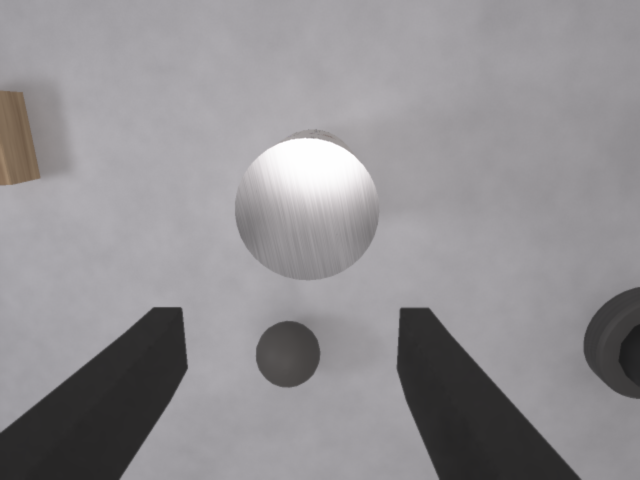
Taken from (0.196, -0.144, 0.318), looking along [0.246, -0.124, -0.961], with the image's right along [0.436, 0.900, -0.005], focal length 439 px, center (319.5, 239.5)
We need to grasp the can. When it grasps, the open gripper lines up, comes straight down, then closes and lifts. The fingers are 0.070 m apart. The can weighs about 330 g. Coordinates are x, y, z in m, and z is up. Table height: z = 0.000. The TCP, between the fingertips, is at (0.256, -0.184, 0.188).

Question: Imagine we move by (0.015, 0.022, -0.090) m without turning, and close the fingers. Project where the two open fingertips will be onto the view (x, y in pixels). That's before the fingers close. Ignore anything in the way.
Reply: (287, 262) and (419, 262)

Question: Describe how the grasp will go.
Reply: A finger hits the can on the way in.

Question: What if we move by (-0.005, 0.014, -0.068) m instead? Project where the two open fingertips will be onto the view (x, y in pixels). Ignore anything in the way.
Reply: (248, 248) and (397, 248)

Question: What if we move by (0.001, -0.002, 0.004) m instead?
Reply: (178, 350) and (396, 351)

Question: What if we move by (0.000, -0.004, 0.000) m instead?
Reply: (174, 343) and (386, 343)

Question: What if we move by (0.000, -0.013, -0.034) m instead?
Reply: (182, 310) and (354, 311)
